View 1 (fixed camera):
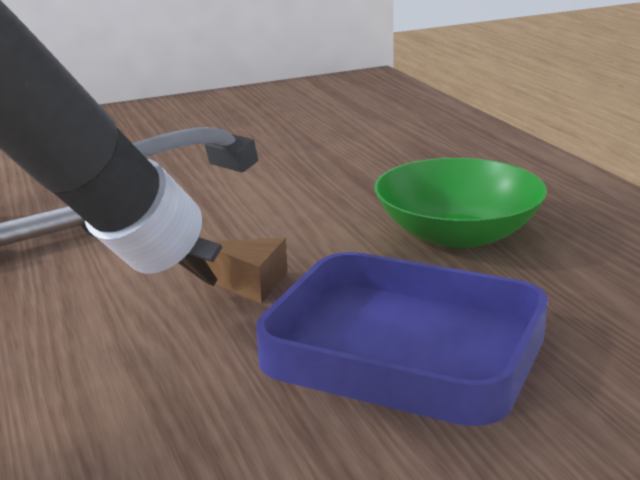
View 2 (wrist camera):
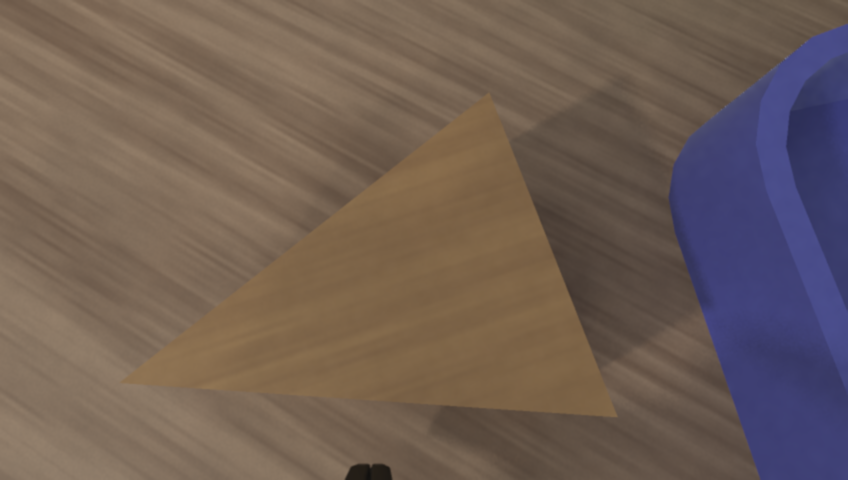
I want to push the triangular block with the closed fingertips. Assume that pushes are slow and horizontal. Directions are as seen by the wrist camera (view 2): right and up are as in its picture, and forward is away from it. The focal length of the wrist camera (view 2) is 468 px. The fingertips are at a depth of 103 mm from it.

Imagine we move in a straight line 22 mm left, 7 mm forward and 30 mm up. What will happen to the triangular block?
It slides, and turns clockwise by about 20° (seen from above).

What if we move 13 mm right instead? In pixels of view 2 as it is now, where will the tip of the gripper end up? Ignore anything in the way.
(429, 473)

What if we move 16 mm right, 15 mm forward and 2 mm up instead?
(442, 436)

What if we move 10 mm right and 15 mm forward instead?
(419, 444)

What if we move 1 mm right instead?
(377, 473)
